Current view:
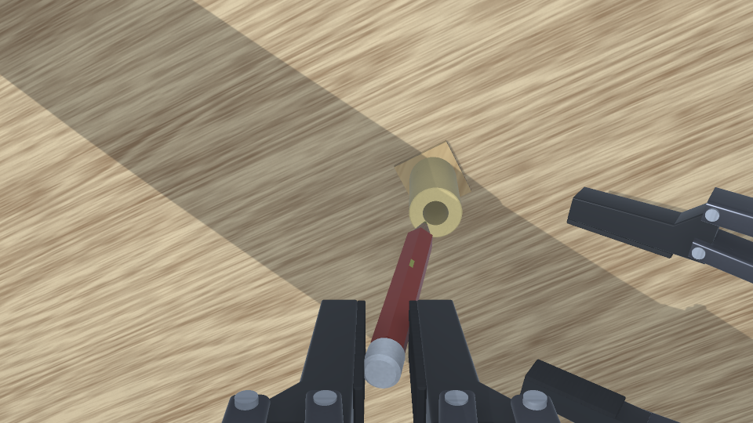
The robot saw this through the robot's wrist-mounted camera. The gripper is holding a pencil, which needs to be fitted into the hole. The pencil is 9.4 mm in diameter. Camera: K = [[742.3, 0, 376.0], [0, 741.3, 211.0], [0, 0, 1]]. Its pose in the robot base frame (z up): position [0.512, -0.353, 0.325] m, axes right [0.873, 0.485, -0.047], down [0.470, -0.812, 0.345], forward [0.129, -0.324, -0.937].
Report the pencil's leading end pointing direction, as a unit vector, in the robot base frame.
[0.10, 0.09, -0.99]
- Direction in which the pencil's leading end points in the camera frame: [0.17, -0.37, 0.91]
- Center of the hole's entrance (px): [435, 213]
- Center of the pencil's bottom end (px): [425, 222]
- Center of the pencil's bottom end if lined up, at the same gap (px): [438, 252]
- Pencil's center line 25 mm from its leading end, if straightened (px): [426, 251]
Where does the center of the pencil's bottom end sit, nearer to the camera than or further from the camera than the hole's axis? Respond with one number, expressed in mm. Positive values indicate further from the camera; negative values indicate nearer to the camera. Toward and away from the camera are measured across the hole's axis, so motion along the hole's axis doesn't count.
-11.6
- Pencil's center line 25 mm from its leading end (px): [416, 253]
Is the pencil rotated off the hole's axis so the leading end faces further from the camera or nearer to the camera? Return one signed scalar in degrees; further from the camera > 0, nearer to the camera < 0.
-1
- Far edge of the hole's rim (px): [436, 225]
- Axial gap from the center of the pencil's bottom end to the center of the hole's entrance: 39.7 mm
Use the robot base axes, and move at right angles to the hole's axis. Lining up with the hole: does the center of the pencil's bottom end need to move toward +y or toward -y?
-y
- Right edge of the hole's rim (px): [448, 212]
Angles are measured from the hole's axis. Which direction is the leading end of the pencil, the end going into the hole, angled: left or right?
right
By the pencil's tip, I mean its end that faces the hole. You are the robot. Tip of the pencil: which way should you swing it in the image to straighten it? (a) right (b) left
b
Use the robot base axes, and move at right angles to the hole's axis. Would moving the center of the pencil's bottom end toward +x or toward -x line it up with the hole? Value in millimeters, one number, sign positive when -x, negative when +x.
-9.8
